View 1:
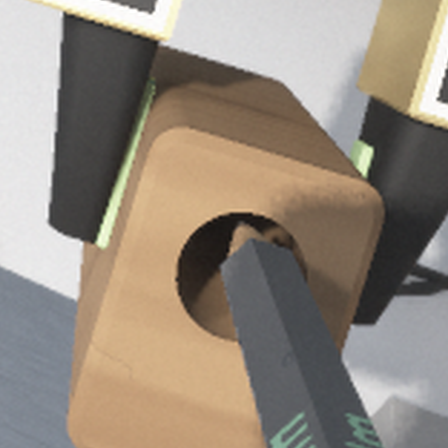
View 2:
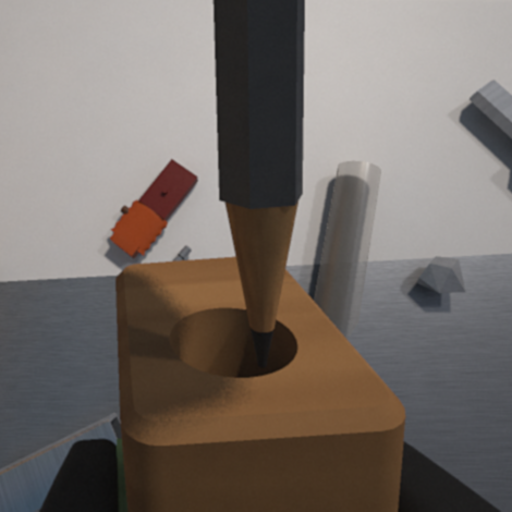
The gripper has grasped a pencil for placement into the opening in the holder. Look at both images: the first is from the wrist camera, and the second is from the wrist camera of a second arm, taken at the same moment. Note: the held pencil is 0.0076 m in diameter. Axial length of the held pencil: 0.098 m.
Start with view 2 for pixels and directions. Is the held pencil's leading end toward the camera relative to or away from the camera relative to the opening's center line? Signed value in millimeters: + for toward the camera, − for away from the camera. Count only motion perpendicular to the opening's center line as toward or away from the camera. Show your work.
View 2: leading end at (262,365), opening at (231,338)
View 1: leading end at (240,224), opening at (241,277)
Let g be the gap along the axis, d the offset away from view 2's camera, and s the offset to the right in view 2
s ≈ 3.1 mm
In view 2 it looks -2.4 mm out along the axis: 0.85 g + 0.53 d - 0.02 s = -2.4
In view 1 it looks 1.6 mm across the axis (right is positive): -0.77 d - 0.64 s = 1.6
Solving: g = 0.2 mm, d = -4.7 mm
Answer: 4.7

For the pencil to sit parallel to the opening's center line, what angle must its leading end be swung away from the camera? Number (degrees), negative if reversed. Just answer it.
1

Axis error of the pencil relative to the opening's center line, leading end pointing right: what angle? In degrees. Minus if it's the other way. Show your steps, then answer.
Leading end at (262,365)
30 mm back along its center line: (259,54)
If it were straight, that would be at (262,54)
The difference has a component of 2.4 px left
At about 12.42 px/mm, that's 2.4 / 12.42 = 0.2 mm
Its back end leans asin(0.2 / 30) = 0° that way
Answer: 0

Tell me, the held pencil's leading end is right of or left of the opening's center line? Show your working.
Leading end at (262,365), opening at (231,338)
Gap along the axis ≈ 0.2 mm
Pushed straight in, it lands at (262,366)
Its miss has a component of 30.4 px right
Scale that way ≈ 9.93 px/mm
Offset = 30.4 / 9.93 = 3.1 mm
Answer: right

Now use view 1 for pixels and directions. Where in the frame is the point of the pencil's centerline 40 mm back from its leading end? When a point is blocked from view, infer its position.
(296,378)

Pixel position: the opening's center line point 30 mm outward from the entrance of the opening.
(278,392)

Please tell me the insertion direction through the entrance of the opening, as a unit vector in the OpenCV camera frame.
[0.03, -0.03, 1.00]

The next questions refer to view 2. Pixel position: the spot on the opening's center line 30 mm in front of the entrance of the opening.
(226,58)

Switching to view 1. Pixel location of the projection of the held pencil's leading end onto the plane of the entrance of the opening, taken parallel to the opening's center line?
(240,223)
